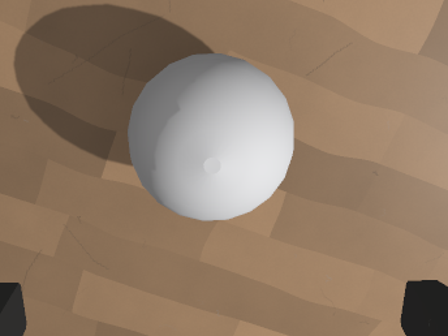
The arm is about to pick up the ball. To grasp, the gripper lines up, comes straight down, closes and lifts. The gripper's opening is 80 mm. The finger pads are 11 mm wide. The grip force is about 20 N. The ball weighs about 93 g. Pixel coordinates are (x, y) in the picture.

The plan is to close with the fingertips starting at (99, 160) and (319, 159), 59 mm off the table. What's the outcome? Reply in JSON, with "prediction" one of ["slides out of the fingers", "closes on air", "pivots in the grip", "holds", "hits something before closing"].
{"prediction": "slides out of the fingers"}
